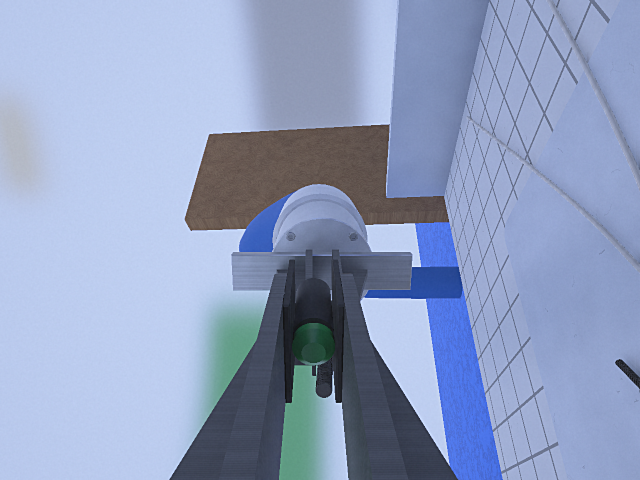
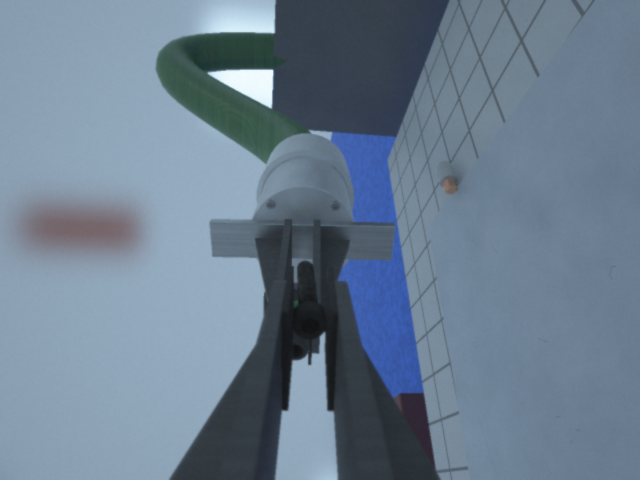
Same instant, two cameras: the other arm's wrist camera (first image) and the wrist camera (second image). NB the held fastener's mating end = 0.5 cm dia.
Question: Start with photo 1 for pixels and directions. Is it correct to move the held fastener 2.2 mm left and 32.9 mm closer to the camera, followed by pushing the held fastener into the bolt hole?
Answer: Not yet. Tilt the held fastener's tail end 3° left and 4° closer to the camera, pivoting on its tip. Then make that move, and slide it straight in.
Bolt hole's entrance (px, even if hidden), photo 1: [313, 292]
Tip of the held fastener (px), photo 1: [323, 391]
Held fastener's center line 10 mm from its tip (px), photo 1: [324, 371]
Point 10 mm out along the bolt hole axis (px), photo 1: [313, 276]
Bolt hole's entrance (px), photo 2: [295, 351]
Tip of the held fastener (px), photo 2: [305, 267]
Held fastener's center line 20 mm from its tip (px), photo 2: [307, 301]
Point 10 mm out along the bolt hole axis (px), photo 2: [293, 372]
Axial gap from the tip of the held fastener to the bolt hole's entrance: 2.3 mm
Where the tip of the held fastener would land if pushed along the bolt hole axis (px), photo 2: [305, 264]
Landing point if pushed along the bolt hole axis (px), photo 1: [324, 396]
